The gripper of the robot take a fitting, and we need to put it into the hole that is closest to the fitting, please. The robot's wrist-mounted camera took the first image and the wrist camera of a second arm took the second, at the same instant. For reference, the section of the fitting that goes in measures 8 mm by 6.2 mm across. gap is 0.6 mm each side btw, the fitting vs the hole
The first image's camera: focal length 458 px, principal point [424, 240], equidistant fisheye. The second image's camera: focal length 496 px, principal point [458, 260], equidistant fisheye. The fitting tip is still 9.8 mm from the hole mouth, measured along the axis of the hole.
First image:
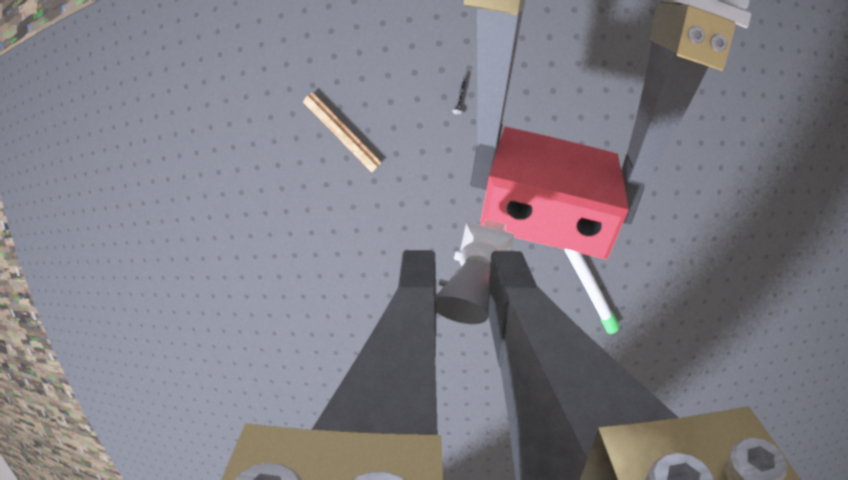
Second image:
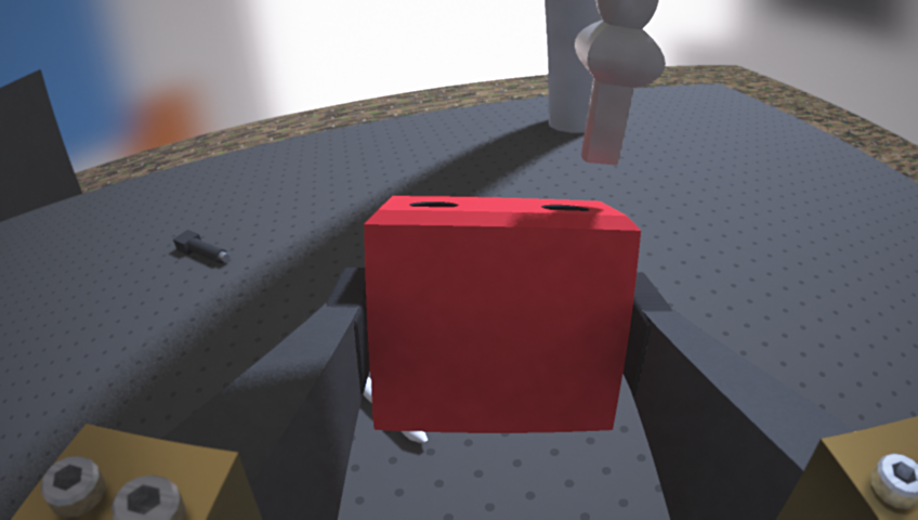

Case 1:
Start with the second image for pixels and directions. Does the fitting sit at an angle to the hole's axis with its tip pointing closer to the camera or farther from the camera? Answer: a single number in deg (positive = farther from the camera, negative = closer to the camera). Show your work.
If it were straight, the fitting would be seen about 88° from end-on
It's seen about 67° from end-on
Its tail end leans 88 - 67 = 21° closer to the camera, so its tip points farther from the camera
Final answer: 21

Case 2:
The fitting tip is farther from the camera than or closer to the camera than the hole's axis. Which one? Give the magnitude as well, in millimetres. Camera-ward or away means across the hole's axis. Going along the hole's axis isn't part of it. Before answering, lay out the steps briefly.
The second image: tip at [599, 159], hole at [565, 208]
The first image: tip at [494, 227], hole at [519, 209]
Let g be the gap along the axis, d the offset away from the second image's camera, and s the offset to the right in the second image
s ≈ 6.4 mm
In the second image it looks 10.3 mm out along the axis: 0.99 g + 0.14 d = 10.3
In the first image it looks 7.5 mm out along the axis: 0.57 g + 0.78 d - 0.25 s = 7.5
Solving: g = 9.8 mm, d = 4.5 mm
Final answer: 4.5 mm farther

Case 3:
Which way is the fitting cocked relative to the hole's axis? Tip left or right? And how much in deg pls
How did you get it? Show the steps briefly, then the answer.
Tip at [599, 159]
30 mm back along its center line: [625, 12]
If it were straight, that would be at [603, 14]
The difference has a component of 19.2 px right
At about 5.18 px/mm, that's 19.2 / 5.18 = 3.7 mm
Its tail end leans asin(3.7 / 30) = 7° that way, so its tip points left
Final answer: 7° left

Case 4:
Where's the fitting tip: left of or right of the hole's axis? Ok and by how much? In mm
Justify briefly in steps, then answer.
Tip at [599, 159], hole at [565, 208]
Gap along the axis ≈ 9.8 mm
Pushed straight in, it lands at [596, 207]
Its miss has a component of 31.4 px right
Scale that way ≈ 4.93 px/mm
Offset = 31.4 / 4.93 = 6.4 mm
Final answer: 6.4 mm right

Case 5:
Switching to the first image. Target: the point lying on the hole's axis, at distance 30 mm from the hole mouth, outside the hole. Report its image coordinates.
[509, 264]

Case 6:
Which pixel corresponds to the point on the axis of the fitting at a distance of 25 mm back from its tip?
[485, 248]

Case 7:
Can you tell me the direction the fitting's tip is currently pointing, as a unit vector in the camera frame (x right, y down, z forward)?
[0.25, -0.28, 0.93]

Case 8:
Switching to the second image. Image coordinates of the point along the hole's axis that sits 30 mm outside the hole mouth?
[570, 55]

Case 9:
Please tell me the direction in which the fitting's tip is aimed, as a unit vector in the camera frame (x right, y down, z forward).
[-0.05, 0.80, 0.60]

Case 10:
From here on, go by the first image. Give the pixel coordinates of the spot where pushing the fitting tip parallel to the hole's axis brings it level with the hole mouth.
[498, 211]
